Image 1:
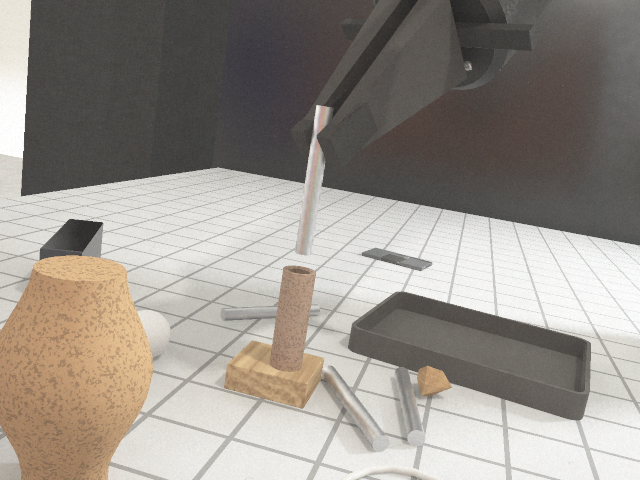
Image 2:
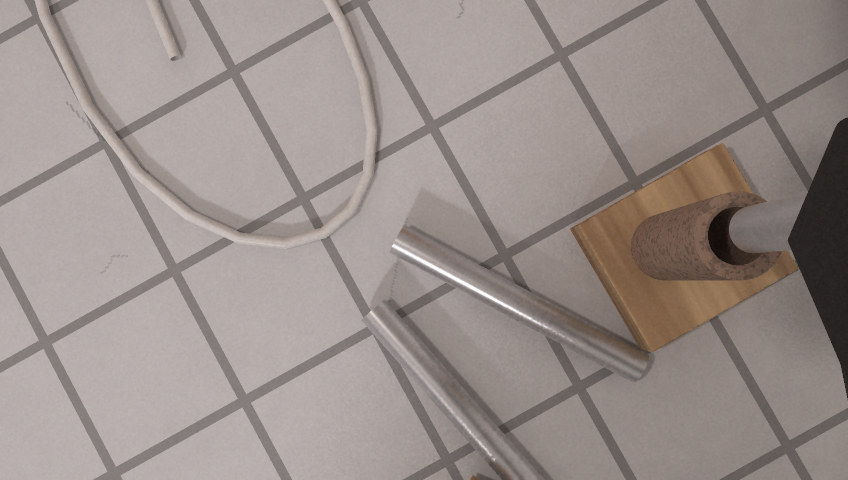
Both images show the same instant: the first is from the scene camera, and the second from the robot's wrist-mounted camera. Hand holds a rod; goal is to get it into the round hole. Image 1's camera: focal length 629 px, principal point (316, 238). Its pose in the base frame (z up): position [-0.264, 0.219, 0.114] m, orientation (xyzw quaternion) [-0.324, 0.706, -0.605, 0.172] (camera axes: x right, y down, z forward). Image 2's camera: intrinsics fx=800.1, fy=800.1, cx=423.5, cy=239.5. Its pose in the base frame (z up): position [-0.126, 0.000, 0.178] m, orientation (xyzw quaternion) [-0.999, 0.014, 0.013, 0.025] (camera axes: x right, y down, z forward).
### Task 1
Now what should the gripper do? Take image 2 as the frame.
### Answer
It's lined up and straight, so slide it straight in.
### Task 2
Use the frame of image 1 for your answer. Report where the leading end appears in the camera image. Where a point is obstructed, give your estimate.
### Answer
(302, 253)
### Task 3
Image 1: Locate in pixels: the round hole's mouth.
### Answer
(299, 270)
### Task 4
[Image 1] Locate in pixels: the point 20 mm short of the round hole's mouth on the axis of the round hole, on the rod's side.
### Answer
(305, 229)
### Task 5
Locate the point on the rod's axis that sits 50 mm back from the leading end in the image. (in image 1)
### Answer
(319, 145)
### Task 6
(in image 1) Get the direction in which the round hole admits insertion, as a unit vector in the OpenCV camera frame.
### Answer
[-0.15, 0.97, 0.21]
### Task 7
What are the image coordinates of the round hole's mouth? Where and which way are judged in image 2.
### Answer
(739, 235)
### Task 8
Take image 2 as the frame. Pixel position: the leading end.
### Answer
(752, 229)
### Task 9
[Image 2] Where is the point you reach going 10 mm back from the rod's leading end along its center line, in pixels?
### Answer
(778, 225)
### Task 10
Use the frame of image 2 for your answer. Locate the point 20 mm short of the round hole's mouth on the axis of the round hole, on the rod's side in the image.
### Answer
(787, 228)
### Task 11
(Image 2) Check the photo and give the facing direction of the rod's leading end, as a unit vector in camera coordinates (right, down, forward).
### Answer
[0.03, 0.05, 1.00]
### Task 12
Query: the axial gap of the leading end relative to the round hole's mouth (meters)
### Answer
0.0087 m
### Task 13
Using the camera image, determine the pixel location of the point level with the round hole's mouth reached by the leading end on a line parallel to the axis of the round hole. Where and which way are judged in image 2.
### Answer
(733, 232)
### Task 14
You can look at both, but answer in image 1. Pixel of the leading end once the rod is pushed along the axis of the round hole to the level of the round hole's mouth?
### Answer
(300, 271)
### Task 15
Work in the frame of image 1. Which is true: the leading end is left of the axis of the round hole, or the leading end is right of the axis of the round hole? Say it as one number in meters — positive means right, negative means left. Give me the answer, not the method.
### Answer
0.0003
